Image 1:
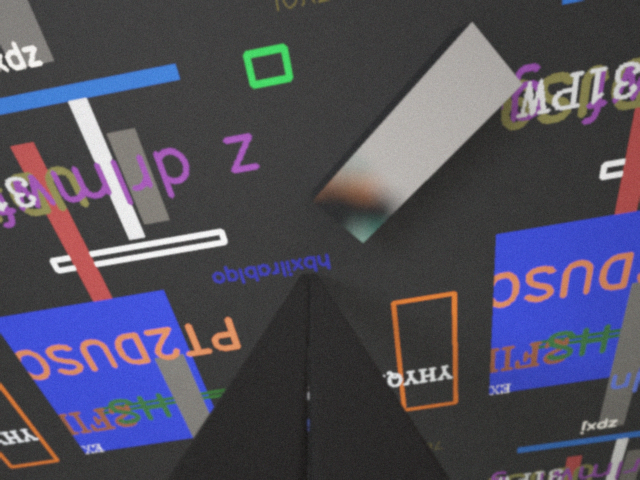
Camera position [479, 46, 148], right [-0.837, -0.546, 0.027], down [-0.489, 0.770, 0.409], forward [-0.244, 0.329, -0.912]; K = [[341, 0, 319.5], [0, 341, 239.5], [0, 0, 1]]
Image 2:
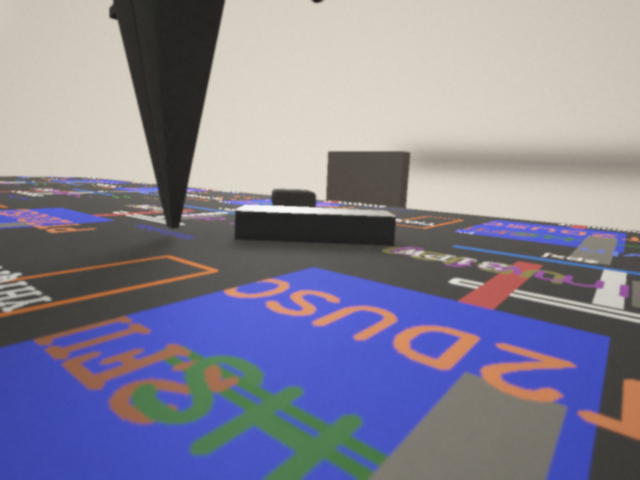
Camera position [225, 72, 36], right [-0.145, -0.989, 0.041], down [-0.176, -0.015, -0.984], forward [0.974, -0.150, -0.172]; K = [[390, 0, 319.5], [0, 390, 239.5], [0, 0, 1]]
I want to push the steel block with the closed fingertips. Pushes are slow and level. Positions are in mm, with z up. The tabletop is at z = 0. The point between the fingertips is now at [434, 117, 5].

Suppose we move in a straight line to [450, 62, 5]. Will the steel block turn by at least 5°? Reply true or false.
true
